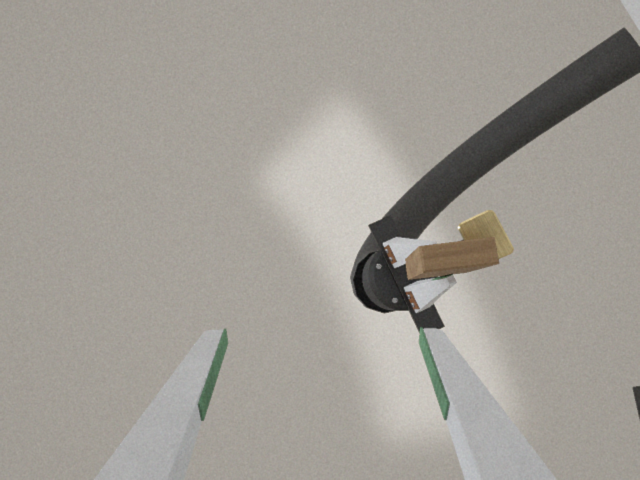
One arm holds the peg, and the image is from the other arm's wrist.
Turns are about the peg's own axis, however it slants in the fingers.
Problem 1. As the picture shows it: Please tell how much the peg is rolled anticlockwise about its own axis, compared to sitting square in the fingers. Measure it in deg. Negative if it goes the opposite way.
-17.7

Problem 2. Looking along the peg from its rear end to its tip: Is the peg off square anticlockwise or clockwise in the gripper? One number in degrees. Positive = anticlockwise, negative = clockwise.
17.7

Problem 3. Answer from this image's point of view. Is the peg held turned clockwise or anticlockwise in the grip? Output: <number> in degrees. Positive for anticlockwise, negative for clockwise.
-17.7

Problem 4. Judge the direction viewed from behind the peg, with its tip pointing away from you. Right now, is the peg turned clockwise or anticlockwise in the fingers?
anticlockwise
